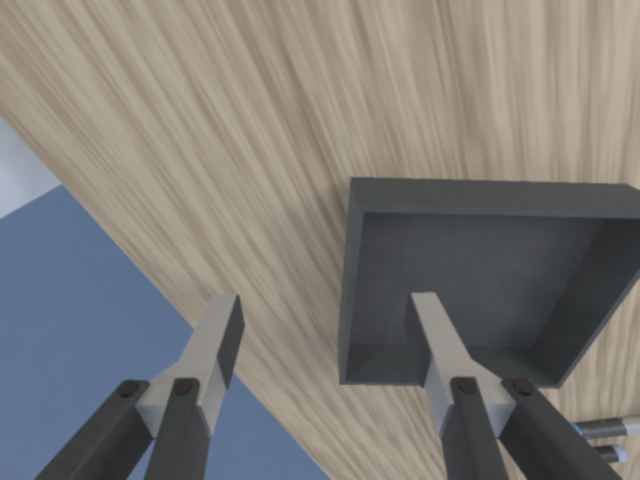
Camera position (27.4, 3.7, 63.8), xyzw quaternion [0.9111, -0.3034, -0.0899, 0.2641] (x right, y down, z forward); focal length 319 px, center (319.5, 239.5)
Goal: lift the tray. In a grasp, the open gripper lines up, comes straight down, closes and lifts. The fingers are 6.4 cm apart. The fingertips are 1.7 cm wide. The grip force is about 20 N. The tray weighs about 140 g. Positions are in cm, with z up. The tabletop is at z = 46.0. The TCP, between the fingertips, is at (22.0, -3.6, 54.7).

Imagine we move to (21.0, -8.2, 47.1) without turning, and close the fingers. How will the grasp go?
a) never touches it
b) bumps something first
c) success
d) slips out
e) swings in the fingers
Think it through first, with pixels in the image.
Open fingertips: (304, 275) and (401, 274)
Their height above the table: 1.1 cm
Way in: clear.
The fingers overlap it by 2.6 cm from their tips.
Width at the pads: 0.4 cm
Once gripped, the pads press on it head-on.
Weight: about 140 g
Center of mass: (463, 287), 8.0 cm horizontally from the middle of where it's gripped
The pads can hold that.
Answer: c
